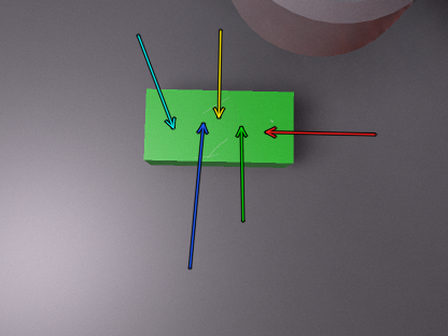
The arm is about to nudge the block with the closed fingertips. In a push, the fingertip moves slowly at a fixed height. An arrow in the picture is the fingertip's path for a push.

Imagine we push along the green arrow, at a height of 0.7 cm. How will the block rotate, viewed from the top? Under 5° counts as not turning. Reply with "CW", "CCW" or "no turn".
CCW
